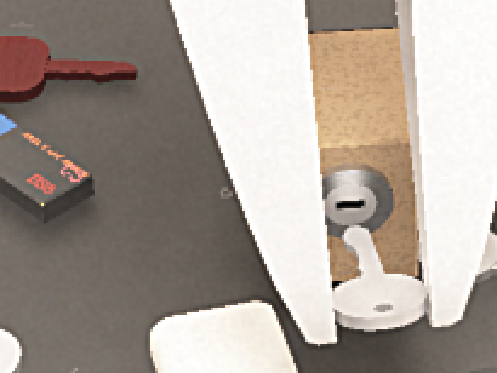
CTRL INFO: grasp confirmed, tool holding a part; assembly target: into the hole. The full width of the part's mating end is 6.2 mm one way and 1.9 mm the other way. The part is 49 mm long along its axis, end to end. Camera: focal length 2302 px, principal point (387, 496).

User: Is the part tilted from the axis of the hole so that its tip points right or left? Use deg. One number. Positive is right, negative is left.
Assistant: -5

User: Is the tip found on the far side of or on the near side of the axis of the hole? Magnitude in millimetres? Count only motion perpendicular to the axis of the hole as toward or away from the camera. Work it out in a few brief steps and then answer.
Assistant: Tip at (353, 230), hole at (350, 204)
Gap along the axis ≈ 4.9 mm
Pushed straight in, it lands at (351, 216)
Its miss has a component of 11.9 px to the far side
Scale that way ≈ 3.35 px/mm
Offset = 11.9 / 3.35 = 3.6 mm
Answer: 3.6 mm to the far side

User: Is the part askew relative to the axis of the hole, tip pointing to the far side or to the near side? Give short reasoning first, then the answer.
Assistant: If it were straight, the part would be seen about 40° from end-on
It's seen about 25° from end-on
Its rear end leans 40 - 25 = 15° to the near side, so its tip points to the far side
Answer: Far side
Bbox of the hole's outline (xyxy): [336, 199, 364, 209]
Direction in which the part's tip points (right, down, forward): [-0.16, -0.50, 0.85]
